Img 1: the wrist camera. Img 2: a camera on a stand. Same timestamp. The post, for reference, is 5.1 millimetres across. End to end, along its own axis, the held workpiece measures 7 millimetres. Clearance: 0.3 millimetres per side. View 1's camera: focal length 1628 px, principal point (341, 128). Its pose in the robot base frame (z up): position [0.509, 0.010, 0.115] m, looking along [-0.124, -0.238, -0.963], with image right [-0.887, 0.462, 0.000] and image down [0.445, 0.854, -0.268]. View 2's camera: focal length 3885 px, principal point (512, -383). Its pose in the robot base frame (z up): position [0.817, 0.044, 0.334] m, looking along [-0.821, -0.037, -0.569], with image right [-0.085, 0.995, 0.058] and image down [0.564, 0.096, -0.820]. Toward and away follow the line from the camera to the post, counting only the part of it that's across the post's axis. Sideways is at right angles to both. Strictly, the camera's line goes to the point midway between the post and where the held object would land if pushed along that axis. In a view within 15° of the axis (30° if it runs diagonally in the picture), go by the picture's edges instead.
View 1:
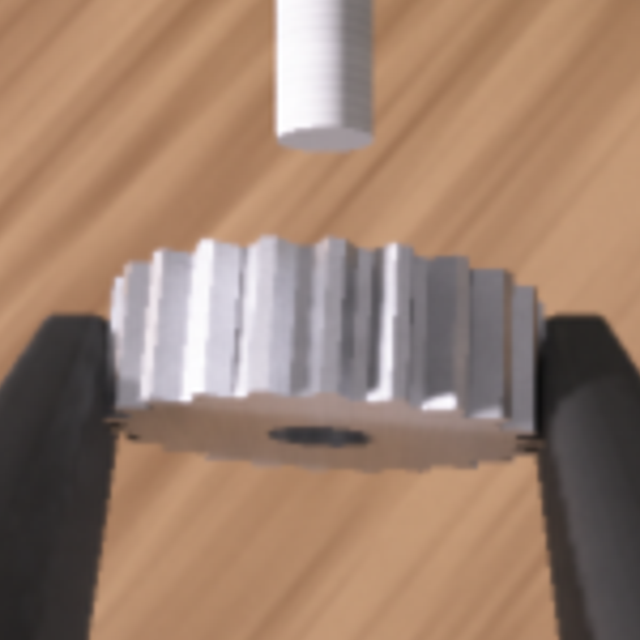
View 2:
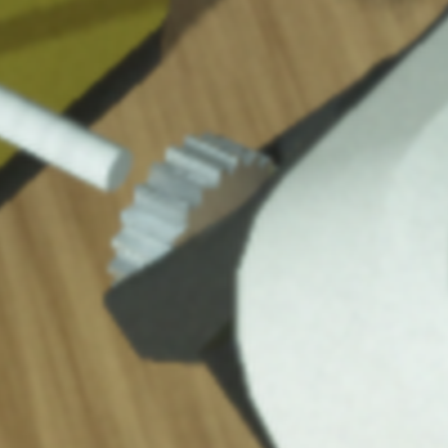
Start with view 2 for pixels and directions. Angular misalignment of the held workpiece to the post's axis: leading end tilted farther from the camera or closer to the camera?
farther
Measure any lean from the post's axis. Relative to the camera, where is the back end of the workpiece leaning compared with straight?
Toward the camera
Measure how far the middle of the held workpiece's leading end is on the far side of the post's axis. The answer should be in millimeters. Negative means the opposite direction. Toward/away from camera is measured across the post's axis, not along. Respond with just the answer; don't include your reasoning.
3.6
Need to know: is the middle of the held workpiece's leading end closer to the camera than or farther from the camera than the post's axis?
farther
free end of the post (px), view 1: (325, 139)
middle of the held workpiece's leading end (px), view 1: (329, 299)
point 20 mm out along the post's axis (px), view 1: (324, 539)
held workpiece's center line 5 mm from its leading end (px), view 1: (324, 393)
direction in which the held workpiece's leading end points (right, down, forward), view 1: [0.05, -0.93, 0.35]
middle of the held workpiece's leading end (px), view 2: (174, 227)
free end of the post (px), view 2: (118, 170)
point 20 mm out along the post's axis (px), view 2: (265, 244)
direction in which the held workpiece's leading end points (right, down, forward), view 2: [-0.82, -0.29, 0.50]
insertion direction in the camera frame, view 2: [-0.84, -0.35, 0.41]
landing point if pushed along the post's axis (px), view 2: (119, 199)
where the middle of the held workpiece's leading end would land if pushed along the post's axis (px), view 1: (329, 161)
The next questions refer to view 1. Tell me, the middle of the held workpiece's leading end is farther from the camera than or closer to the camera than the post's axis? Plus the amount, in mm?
farther, 4.5 mm
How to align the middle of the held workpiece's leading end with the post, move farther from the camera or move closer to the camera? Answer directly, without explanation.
closer
